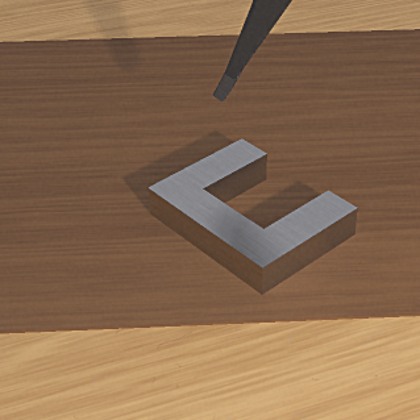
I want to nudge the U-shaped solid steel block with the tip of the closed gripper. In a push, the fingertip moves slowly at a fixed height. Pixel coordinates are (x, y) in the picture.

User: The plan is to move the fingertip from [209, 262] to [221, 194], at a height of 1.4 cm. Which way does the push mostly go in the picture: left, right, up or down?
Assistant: up

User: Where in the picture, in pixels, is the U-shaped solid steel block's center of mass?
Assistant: [242, 215]

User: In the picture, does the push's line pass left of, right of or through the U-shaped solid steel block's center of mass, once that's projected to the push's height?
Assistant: Left of it

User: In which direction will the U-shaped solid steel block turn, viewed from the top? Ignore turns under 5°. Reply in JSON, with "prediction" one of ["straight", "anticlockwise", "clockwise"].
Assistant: {"prediction": "clockwise"}
